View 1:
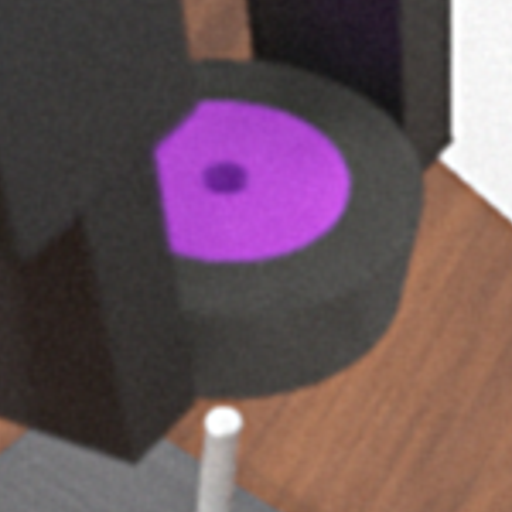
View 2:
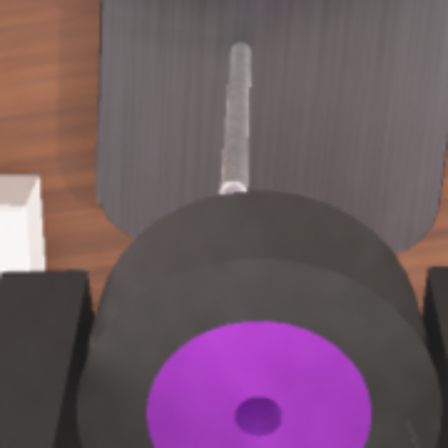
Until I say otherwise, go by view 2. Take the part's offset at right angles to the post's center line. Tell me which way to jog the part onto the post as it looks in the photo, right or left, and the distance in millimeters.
Left, 3.1 millimeters
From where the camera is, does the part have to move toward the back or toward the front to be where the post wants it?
front
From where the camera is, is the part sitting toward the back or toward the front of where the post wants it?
back
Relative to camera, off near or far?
Far
